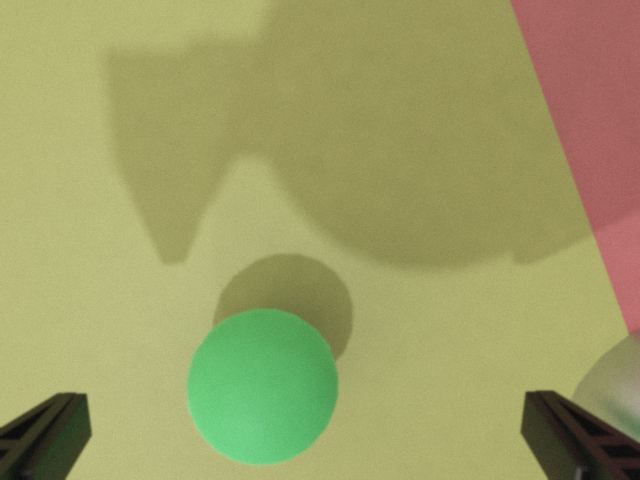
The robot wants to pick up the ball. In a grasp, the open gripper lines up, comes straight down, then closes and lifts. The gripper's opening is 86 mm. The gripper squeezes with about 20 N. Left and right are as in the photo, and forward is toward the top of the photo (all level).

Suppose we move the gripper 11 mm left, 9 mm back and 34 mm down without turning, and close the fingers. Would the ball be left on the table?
No.

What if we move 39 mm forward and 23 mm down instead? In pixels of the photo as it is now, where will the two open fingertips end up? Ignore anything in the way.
(109, 194) and (501, 195)
